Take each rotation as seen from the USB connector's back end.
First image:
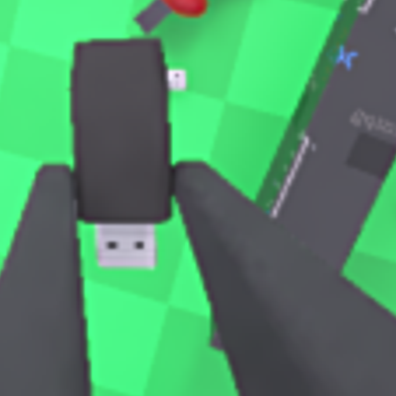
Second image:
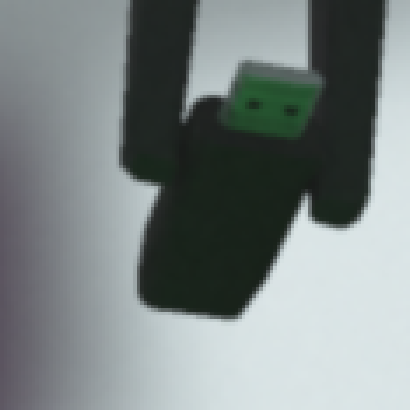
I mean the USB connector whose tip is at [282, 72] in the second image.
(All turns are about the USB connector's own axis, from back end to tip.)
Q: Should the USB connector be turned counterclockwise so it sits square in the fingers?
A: yes
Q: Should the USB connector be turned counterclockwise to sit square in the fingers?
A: yes
